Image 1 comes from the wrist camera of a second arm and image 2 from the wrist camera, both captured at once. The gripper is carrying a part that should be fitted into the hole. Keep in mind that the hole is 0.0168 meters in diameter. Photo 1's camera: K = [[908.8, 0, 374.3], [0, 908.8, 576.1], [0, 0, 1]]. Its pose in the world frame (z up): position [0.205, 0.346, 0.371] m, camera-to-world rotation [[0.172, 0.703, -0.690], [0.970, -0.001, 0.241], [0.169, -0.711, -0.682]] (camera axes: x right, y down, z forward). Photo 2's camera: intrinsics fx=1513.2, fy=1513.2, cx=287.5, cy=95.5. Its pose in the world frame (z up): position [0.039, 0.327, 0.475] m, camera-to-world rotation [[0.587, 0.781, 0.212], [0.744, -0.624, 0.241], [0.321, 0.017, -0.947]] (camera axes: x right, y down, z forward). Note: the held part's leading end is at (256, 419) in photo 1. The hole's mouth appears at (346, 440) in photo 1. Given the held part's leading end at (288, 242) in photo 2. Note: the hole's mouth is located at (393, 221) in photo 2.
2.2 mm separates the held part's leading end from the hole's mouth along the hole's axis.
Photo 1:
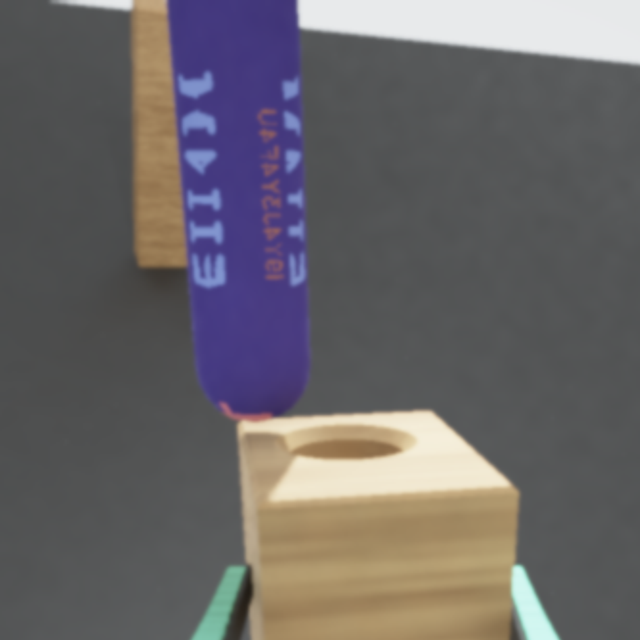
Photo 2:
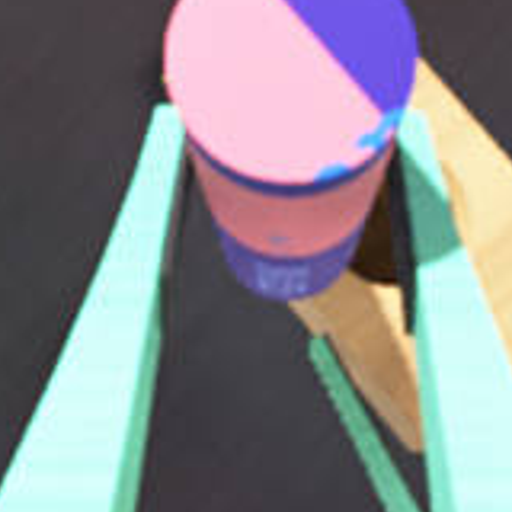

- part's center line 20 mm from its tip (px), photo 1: (248, 276)
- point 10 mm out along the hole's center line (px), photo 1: (345, 370)
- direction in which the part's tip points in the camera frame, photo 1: [0.00, 0.92, 0.39]
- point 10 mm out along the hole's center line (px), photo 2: (398, 210)
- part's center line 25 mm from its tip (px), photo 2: (289, 214)
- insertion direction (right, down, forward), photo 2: [0.00, 0.22, 0.98]
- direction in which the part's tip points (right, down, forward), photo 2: [0.00, 0.22, 0.98]
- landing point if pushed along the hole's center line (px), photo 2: (288, 244)
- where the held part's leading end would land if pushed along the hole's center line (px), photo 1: (257, 434)

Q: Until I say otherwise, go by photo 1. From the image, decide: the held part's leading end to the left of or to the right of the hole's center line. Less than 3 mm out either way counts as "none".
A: left

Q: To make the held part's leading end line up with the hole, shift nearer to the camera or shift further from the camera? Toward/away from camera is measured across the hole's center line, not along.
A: nearer

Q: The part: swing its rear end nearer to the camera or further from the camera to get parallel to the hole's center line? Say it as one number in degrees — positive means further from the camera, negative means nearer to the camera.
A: 0

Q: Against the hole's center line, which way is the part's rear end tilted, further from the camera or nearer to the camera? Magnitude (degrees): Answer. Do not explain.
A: 0°
